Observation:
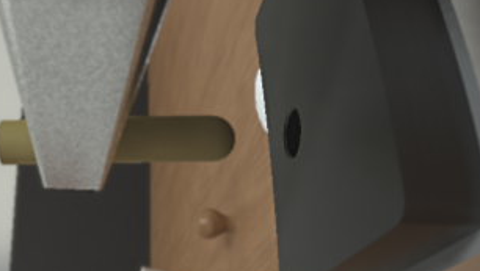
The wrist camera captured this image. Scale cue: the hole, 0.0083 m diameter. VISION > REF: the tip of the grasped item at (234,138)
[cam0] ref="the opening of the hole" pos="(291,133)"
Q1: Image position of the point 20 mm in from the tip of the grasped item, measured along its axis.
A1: (113,139)

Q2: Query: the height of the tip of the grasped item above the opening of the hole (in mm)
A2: 10.6

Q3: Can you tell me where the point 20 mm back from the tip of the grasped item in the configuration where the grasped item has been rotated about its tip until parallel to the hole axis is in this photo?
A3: (113,133)

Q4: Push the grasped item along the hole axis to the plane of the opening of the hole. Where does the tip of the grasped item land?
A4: (295,141)

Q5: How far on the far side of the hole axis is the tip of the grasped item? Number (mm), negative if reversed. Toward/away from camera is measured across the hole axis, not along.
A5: -2.1

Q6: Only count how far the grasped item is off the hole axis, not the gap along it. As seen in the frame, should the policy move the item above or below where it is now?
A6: Above

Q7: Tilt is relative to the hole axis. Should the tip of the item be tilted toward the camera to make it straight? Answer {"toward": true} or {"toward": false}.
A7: {"toward": false}

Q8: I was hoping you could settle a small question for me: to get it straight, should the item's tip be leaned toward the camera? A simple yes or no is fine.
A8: No

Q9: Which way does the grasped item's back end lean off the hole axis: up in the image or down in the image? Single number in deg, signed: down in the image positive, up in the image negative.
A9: +3

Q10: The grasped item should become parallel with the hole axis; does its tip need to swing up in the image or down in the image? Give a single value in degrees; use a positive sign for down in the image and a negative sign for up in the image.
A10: +3

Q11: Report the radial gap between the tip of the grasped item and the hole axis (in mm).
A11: 2.6
